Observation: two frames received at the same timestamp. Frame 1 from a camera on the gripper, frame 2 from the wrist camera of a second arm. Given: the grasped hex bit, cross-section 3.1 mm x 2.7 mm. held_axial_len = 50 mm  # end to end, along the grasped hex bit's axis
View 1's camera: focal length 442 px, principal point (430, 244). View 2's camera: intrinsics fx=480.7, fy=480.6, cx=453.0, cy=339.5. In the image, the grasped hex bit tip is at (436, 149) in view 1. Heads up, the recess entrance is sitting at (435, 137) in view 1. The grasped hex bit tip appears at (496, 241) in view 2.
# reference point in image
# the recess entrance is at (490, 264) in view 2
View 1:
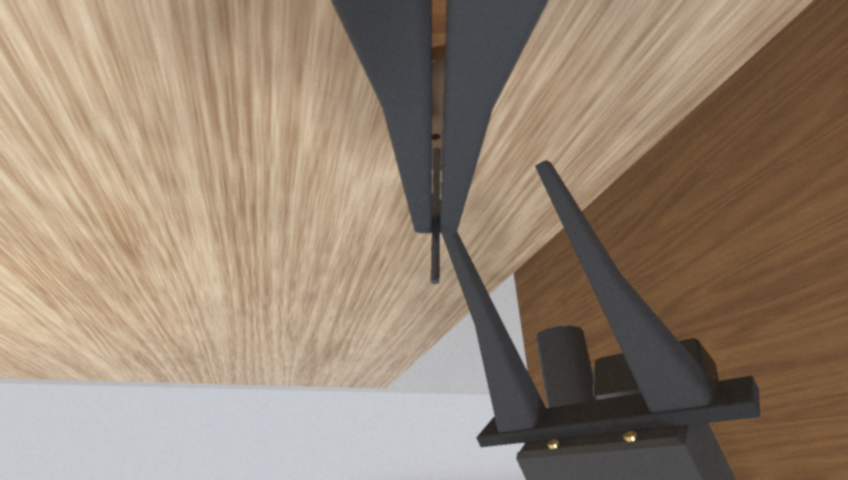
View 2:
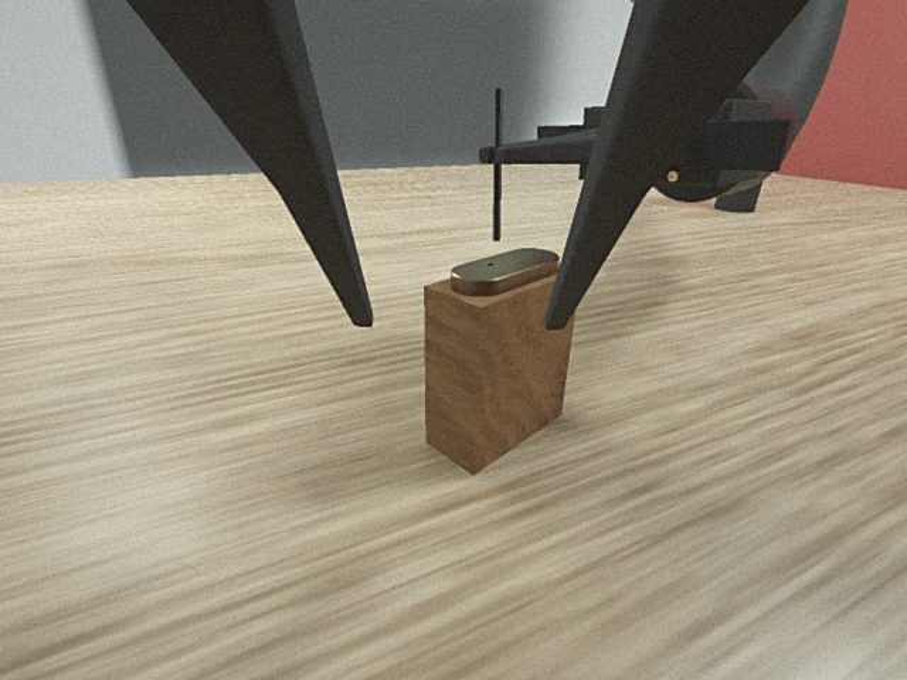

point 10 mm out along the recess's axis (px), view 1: (437, 158)
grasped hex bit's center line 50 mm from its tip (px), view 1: (435, 281)
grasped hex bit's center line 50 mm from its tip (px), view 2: (498, 89)
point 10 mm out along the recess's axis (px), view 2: (492, 237)
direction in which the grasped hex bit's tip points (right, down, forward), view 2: [0.02, 0.92, 0.40]
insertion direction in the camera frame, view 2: [-0.02, 0.90, 0.44]
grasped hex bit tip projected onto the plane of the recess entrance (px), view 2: (495, 262)
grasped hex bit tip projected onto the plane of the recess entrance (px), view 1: (435, 132)
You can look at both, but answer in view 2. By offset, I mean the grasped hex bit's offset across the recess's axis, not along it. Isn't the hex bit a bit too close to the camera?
No
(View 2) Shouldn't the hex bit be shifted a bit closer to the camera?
Yes
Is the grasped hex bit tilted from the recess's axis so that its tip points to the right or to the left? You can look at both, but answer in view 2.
right
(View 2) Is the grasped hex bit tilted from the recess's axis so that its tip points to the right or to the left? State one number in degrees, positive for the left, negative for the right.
-2
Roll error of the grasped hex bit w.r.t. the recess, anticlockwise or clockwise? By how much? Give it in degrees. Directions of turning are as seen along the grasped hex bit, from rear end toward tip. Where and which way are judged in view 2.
Hard to tell from this view: somewhere between 8° clockwise and 26° anticlockwise. I'd look again from closer, or from another side.
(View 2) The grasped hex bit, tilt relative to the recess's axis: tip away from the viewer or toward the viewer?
toward
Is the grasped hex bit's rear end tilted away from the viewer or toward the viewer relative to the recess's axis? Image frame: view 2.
away
